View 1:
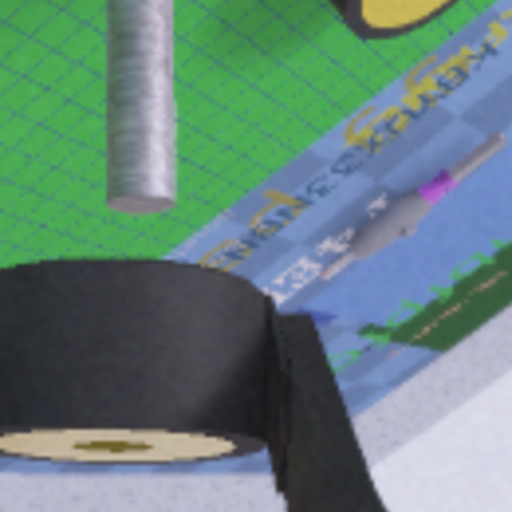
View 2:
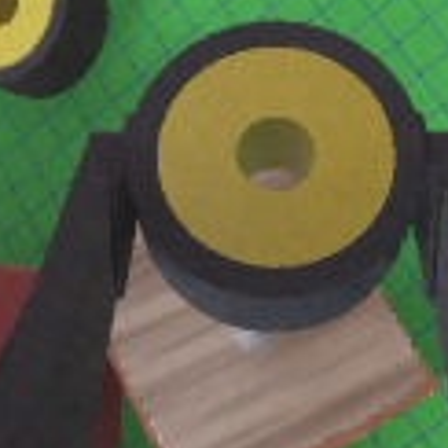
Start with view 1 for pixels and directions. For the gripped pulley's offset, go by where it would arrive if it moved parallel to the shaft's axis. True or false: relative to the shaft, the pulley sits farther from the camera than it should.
False
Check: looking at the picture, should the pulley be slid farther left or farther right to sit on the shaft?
Farther right
